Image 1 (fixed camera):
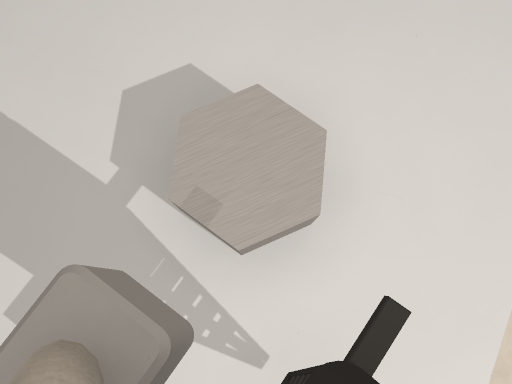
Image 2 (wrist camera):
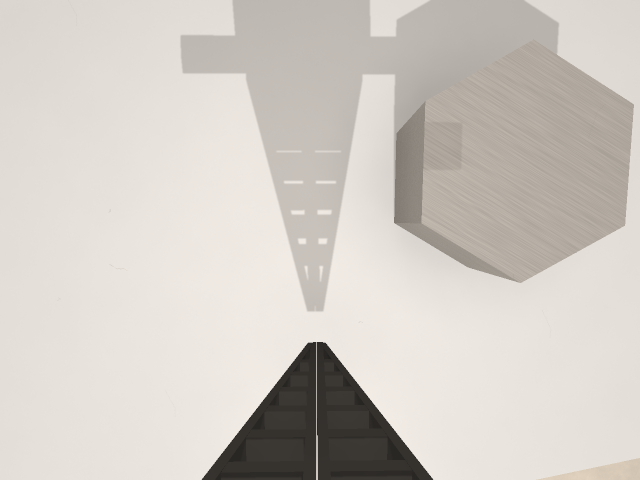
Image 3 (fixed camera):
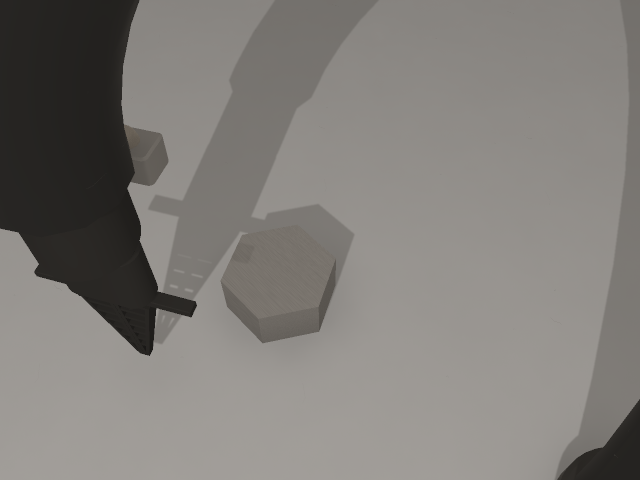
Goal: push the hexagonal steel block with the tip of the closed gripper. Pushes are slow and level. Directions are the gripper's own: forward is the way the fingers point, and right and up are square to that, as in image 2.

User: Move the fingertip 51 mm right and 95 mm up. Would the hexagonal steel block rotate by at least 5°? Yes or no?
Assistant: Yes
